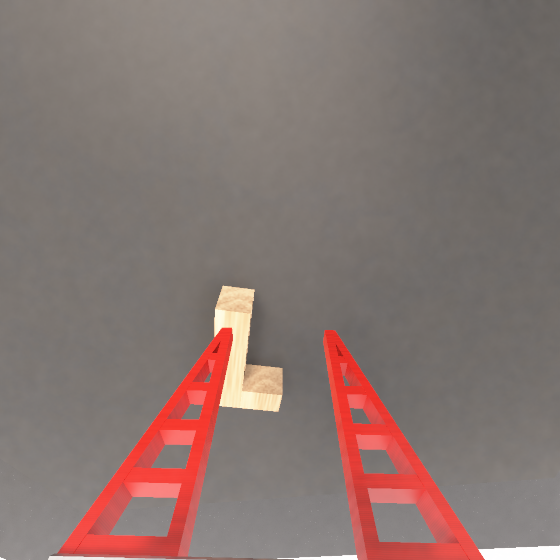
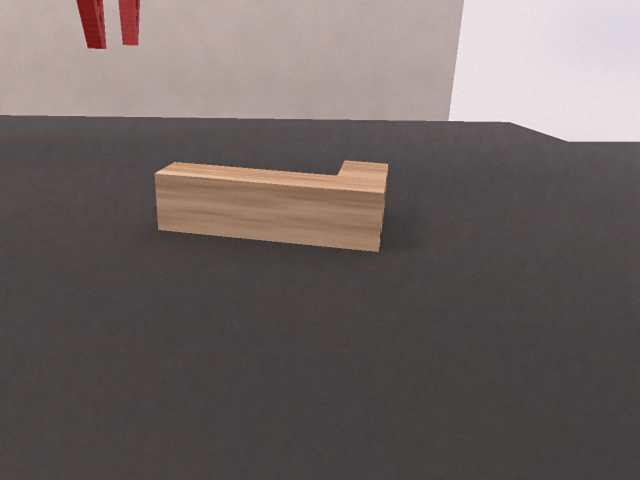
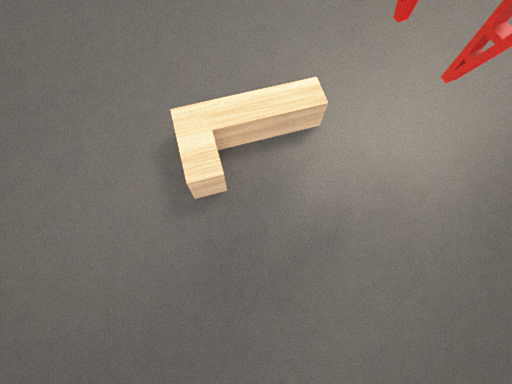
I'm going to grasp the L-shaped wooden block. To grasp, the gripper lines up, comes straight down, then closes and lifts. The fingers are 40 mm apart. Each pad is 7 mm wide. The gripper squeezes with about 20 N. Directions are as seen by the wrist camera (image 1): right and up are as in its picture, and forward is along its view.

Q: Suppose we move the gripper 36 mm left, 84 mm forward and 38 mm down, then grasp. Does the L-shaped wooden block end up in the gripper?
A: No.
